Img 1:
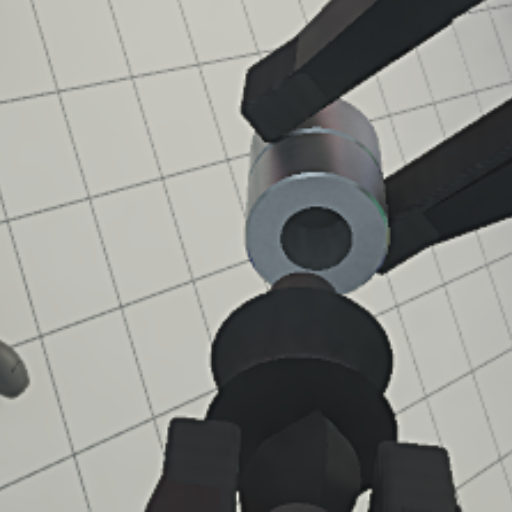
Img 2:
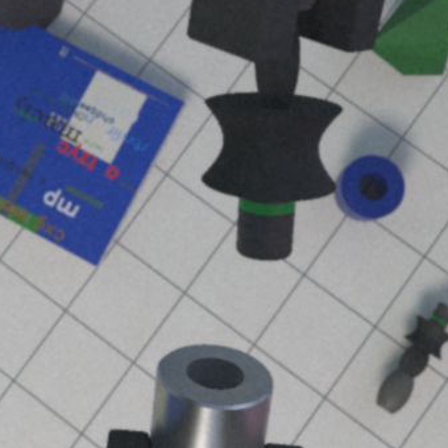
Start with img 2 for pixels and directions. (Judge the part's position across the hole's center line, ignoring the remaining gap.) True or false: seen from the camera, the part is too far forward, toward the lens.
True
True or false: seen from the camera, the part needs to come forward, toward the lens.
False
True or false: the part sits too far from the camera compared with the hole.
False
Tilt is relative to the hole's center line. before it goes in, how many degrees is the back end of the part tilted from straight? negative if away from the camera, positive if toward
-3°
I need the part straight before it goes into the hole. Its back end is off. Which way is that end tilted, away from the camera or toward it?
Away from the camera.
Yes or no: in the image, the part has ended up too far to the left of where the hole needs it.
No
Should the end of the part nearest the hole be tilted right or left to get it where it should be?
left
